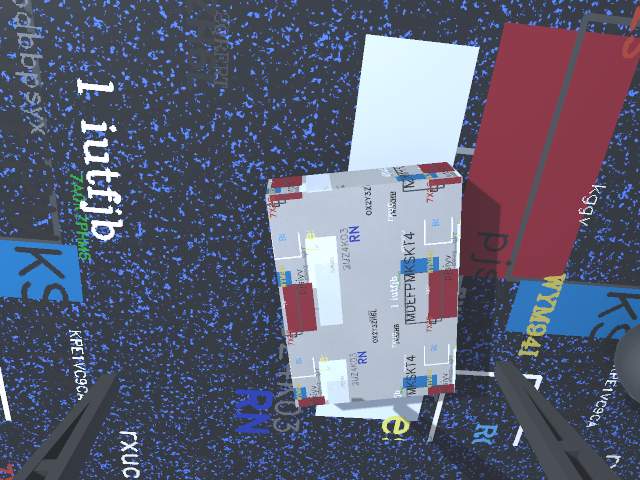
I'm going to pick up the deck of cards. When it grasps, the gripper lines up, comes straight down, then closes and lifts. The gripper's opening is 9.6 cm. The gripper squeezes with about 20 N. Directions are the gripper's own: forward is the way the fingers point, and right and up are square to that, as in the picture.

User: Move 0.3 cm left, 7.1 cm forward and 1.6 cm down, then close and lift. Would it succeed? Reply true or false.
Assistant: false

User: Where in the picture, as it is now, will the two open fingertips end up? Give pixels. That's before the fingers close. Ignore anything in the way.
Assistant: (179, 292) and (417, 285)

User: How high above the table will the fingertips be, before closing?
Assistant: 0.7 cm

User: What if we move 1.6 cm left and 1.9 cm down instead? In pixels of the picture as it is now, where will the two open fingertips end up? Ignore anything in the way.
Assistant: (72, 437) and (428, 424)

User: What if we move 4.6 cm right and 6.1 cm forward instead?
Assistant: (301, 264) and (556, 258)

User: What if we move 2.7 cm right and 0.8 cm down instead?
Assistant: (228, 400) and (590, 388)

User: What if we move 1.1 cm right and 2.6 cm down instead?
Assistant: (178, 453) and (522, 441)
